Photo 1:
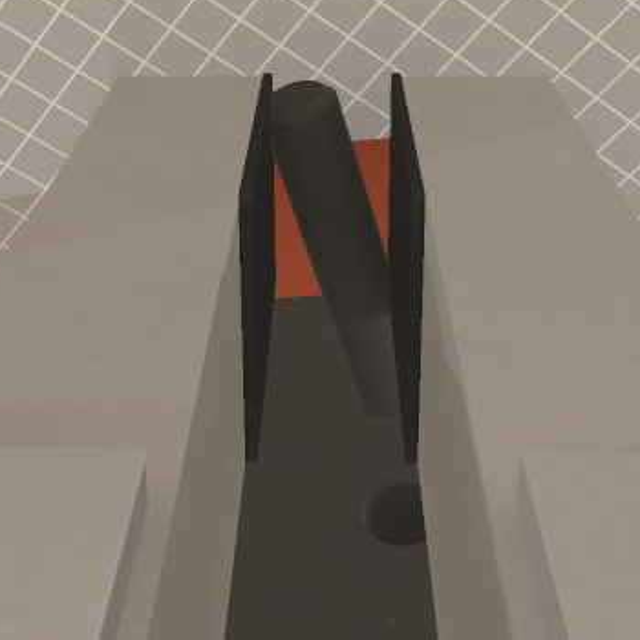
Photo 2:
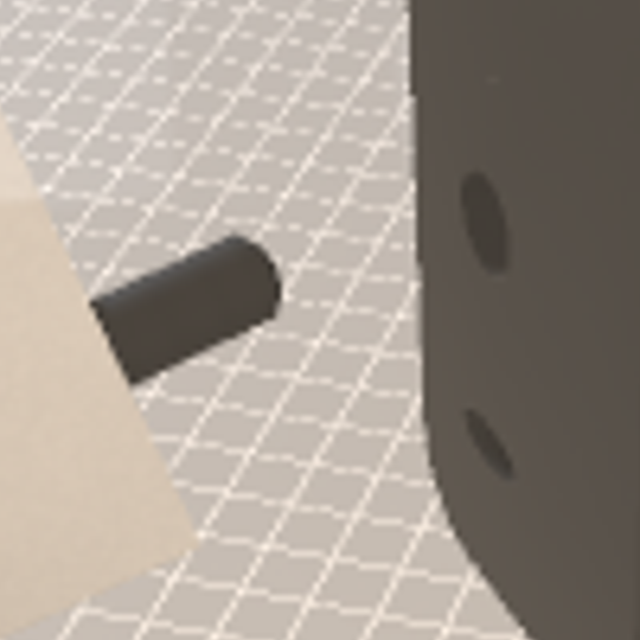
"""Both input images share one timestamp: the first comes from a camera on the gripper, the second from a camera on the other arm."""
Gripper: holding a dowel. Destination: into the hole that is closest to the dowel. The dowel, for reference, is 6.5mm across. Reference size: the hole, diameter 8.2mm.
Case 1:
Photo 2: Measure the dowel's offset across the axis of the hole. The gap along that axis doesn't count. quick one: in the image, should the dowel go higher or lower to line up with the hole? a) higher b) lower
b

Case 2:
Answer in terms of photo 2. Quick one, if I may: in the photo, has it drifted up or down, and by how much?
Up, 0.7 mm

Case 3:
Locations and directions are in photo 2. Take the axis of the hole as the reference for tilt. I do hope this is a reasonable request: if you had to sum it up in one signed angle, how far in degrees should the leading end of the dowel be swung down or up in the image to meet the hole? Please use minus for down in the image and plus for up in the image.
-10°

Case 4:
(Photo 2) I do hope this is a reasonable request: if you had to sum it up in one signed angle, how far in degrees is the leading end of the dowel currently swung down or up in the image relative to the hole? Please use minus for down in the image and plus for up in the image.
+10°

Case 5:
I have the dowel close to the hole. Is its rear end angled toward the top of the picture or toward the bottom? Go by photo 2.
Bottom

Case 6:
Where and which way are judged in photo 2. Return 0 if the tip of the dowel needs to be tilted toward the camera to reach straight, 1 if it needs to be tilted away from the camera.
0

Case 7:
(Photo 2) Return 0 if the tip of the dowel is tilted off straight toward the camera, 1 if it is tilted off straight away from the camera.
1
